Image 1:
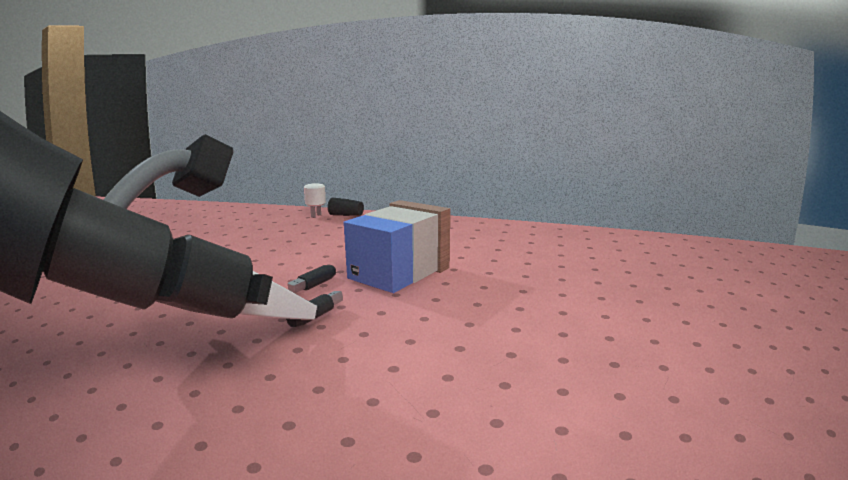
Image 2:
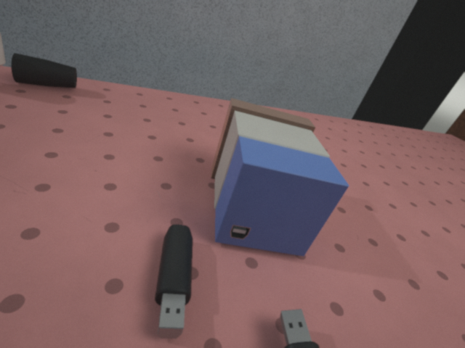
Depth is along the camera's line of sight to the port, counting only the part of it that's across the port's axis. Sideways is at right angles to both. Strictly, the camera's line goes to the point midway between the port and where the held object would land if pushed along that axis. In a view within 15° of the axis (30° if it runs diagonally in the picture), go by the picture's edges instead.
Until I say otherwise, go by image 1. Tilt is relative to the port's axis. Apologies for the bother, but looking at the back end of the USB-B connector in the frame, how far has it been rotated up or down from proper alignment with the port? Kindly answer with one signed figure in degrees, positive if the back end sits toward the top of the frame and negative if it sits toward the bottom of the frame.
-2°
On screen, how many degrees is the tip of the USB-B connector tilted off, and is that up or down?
2°, up
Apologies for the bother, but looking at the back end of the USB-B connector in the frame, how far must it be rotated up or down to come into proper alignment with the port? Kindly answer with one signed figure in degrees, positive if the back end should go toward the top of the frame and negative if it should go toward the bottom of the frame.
+2°
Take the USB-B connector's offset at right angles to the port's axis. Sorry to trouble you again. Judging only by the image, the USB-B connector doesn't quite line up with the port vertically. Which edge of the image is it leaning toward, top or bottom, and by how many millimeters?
Bottom, 12.2 mm
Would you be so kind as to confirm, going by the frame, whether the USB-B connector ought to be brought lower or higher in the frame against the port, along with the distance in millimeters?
Higher, 12.2 mm
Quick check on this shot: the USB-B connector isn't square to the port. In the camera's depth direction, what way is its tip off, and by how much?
Away from the camera, 2°
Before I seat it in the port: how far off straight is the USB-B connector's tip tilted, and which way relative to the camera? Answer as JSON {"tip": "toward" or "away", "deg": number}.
{"tip": "away", "deg": 2}
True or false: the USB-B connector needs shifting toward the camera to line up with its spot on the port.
False
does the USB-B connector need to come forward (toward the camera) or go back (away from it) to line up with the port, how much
back, 14.6 mm
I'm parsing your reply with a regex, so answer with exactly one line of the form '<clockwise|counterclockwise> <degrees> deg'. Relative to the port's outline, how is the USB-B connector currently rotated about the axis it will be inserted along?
counterclockwise 16 deg
